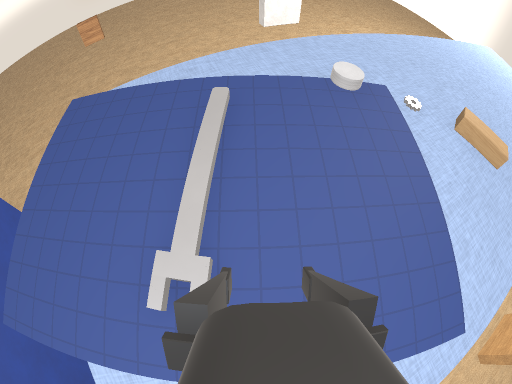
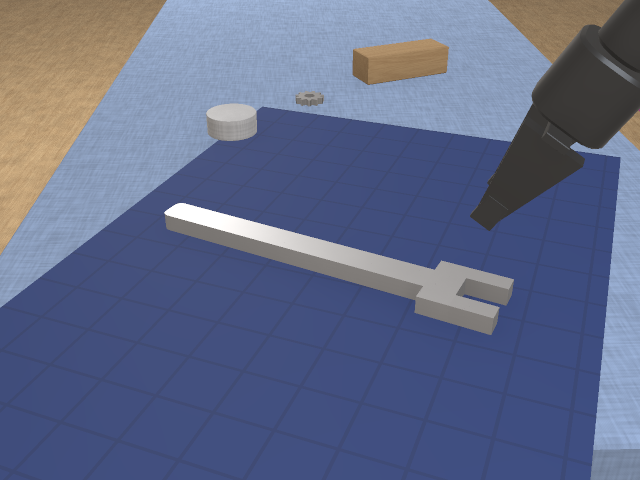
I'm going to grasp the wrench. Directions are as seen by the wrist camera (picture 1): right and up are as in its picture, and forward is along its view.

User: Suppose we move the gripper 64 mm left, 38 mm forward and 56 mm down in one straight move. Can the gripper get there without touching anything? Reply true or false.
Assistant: false

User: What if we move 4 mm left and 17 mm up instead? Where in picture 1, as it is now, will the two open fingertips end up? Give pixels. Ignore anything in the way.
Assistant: [225, 256] and [297, 256]

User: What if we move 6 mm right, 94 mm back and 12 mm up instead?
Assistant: [222, 339] and [364, 330]
